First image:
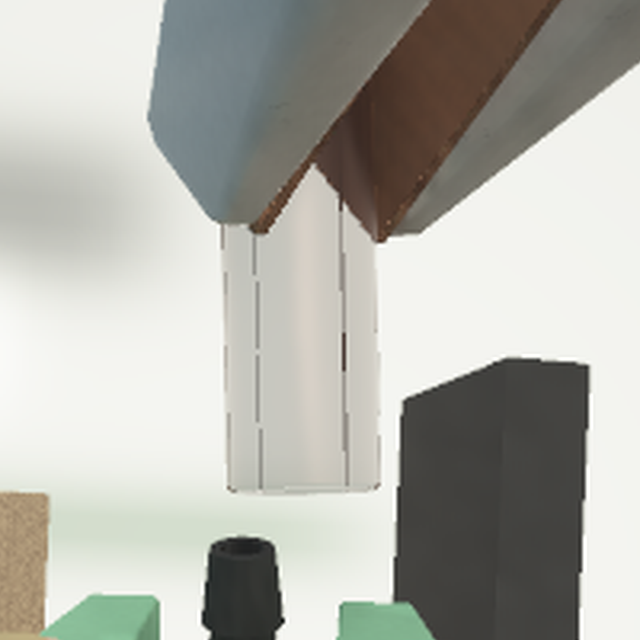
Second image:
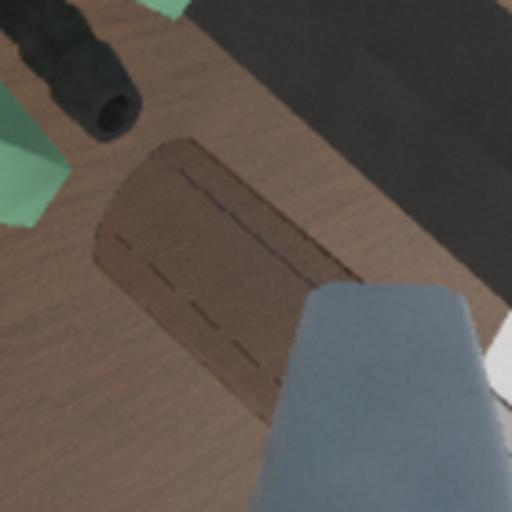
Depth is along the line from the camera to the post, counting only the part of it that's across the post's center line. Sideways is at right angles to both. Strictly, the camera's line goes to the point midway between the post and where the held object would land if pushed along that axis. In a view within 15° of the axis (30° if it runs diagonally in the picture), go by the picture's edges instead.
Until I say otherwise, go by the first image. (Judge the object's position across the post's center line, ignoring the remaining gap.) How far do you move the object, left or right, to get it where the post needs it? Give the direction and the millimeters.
4 mm left
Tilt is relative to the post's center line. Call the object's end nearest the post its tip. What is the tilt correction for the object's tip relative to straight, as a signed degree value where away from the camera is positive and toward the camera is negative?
+21°
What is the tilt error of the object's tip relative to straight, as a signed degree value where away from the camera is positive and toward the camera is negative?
-21°
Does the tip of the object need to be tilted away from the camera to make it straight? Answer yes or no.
yes
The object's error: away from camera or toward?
Away from the camera.
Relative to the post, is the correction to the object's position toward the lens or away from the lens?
Toward the lens
